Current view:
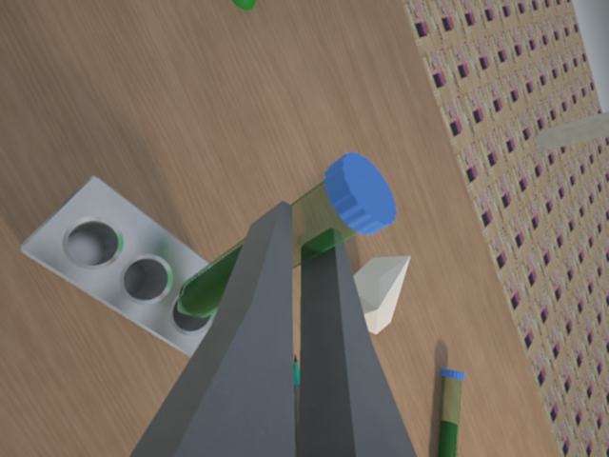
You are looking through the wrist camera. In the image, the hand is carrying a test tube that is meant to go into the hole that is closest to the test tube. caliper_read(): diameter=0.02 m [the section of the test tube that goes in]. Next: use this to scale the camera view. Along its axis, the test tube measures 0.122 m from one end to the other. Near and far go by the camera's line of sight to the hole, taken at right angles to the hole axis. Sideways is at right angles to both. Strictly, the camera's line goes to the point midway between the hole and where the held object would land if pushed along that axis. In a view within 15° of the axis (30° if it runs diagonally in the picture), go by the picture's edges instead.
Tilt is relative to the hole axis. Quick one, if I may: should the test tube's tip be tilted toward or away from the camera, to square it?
Away
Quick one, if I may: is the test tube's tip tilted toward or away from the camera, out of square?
Toward
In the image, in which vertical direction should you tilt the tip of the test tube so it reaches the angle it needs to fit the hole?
Up
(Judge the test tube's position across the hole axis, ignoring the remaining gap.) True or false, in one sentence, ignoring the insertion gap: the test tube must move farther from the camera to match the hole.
True, it must move farther from the camera.
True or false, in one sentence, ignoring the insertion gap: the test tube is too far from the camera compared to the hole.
False, it is not too far from the camera.
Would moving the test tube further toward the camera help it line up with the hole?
No
